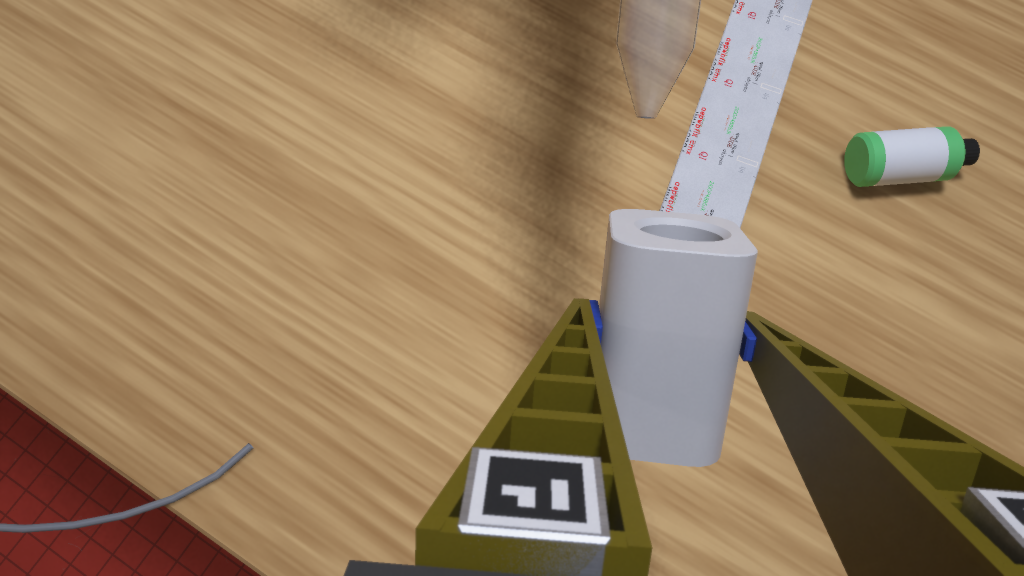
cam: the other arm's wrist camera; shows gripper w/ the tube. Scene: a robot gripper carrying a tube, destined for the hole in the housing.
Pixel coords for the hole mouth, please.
(682, 228)
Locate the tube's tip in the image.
(646, 117)
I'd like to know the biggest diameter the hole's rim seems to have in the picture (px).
85
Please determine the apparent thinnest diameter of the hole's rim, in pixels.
19
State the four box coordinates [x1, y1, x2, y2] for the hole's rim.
[640, 218, 724, 239]
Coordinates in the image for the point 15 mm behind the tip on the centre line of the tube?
(653, 56)
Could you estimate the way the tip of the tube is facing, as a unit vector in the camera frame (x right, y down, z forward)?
[-0.06, 0.94, 0.33]
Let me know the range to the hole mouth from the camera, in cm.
18.1 cm
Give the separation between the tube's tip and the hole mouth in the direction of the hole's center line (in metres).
0.0246
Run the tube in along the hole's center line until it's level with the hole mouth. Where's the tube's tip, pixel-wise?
(634, 211)
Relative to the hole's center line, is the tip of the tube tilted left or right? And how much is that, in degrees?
0°
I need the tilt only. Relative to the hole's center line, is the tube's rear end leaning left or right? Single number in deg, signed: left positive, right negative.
0
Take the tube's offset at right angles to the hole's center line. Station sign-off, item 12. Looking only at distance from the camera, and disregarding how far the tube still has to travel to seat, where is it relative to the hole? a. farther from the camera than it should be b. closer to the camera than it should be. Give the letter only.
a
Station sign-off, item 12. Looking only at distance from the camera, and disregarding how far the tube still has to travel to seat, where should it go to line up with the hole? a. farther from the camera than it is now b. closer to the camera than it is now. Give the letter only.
b
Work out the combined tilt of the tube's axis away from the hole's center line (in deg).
0
